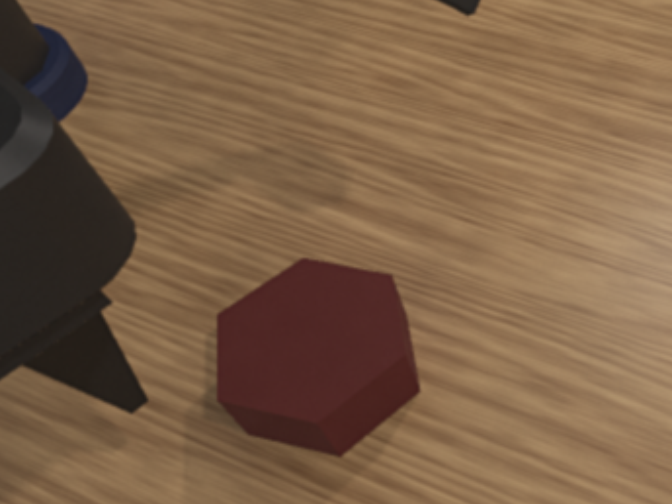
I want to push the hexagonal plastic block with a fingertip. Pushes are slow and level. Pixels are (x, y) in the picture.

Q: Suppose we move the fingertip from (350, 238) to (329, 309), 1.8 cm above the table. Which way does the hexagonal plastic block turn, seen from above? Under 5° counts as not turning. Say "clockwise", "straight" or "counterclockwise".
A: straight
